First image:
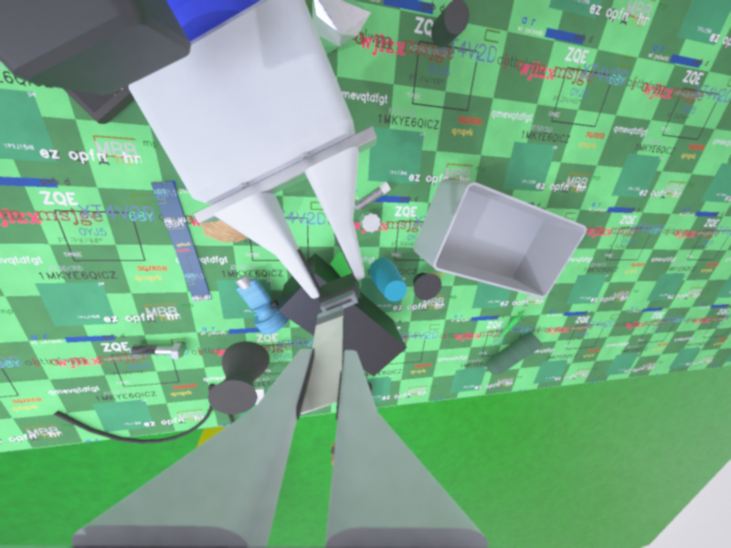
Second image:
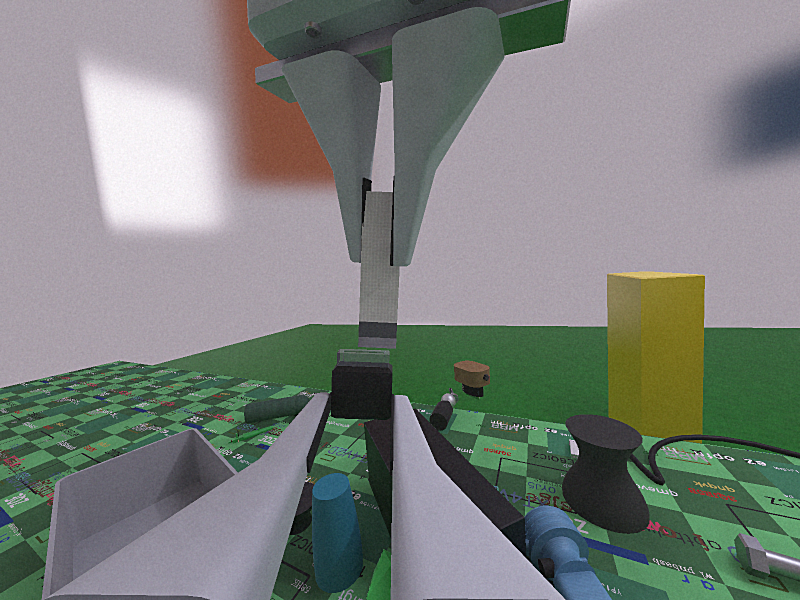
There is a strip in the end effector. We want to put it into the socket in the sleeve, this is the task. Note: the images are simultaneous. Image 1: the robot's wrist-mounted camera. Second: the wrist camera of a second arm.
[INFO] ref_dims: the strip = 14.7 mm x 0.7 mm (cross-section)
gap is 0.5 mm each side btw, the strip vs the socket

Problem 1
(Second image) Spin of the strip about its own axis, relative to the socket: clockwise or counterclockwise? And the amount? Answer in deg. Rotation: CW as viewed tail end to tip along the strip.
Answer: 2° clockwise

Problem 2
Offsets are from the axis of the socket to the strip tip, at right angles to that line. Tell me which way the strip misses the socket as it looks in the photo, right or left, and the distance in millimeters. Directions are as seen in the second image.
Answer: Right, 4.9 millimeters

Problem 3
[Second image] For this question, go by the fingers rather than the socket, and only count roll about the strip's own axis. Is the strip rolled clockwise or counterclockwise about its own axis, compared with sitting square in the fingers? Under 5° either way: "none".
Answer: counterclockwise

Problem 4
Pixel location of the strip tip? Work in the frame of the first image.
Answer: (330, 310)

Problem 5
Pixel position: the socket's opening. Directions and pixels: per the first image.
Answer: (339, 305)

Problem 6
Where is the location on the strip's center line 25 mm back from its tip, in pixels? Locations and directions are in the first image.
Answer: (327, 340)

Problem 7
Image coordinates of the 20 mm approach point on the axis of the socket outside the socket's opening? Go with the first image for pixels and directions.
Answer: (337, 327)

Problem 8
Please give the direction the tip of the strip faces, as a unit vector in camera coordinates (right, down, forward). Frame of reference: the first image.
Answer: [-0.07, -0.43, 0.90]

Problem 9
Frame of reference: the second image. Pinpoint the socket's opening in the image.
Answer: (364, 351)

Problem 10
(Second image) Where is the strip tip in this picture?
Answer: (377, 347)

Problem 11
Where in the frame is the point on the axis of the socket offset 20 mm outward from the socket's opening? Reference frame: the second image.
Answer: (365, 300)

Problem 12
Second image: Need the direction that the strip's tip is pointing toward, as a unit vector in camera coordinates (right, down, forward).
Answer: [-0.05, 0.99, 0.09]

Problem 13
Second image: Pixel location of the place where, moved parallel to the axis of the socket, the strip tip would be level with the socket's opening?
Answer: (376, 352)

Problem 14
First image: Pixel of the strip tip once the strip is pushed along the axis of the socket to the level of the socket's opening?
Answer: (330, 308)

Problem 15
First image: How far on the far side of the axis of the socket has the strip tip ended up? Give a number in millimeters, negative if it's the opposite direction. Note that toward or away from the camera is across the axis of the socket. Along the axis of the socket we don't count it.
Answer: 2.3

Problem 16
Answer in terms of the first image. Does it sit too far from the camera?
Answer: Yes.
